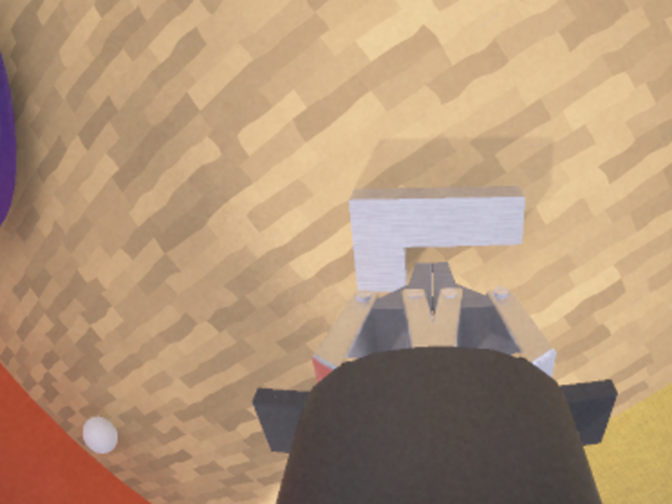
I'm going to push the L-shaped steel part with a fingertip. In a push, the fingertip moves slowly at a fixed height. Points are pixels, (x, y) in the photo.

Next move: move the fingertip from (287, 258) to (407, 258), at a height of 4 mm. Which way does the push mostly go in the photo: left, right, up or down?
right

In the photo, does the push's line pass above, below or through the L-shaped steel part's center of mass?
Below it

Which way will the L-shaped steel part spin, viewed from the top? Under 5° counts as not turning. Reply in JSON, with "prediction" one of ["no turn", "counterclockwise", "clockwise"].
{"prediction": "counterclockwise"}
